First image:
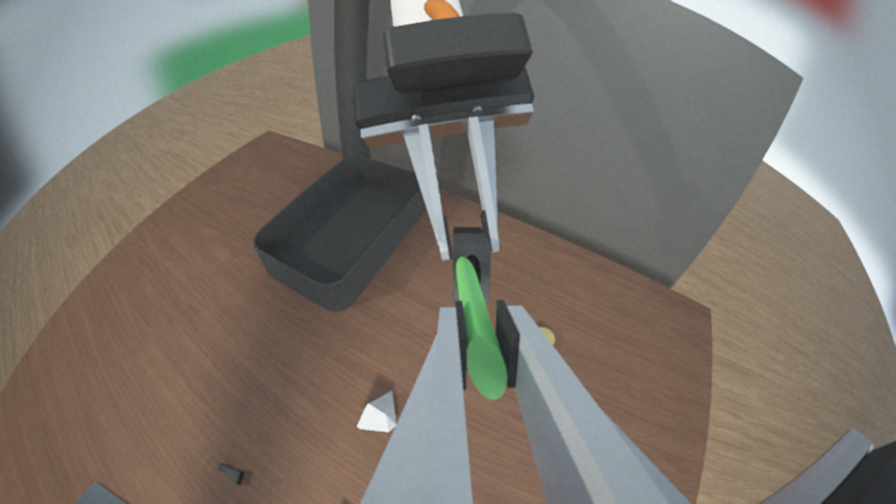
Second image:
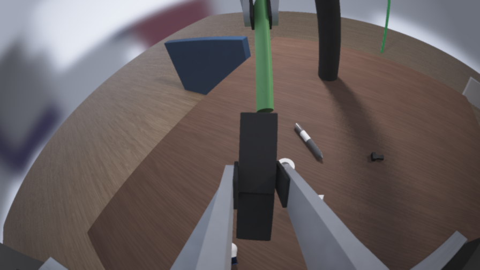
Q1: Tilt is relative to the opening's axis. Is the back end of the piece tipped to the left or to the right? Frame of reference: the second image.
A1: left

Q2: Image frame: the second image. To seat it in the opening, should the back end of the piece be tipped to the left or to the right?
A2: right

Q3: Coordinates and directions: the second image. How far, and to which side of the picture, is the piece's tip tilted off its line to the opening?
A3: 2° to the right

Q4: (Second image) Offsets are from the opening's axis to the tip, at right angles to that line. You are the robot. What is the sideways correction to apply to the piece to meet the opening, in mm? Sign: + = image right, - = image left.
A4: -2.4 mm

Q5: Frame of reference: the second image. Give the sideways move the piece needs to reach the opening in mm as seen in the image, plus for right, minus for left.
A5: -2.4 mm
